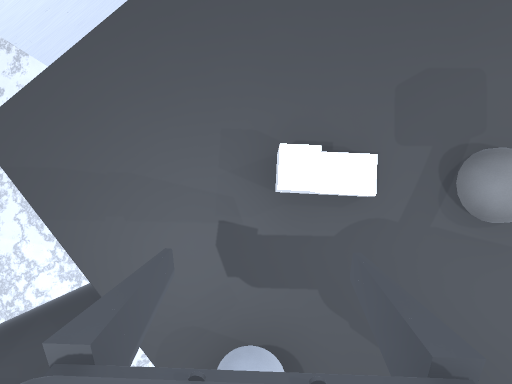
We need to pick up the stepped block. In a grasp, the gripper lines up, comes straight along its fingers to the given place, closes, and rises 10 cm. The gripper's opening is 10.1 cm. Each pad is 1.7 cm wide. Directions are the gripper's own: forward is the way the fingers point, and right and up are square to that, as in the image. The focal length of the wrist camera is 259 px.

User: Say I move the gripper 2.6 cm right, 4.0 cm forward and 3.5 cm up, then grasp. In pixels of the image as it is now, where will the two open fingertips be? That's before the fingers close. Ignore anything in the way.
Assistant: [226, 184] and [377, 186]

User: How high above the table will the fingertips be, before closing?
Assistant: 3.2 cm

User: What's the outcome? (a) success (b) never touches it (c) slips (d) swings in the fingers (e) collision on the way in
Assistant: a
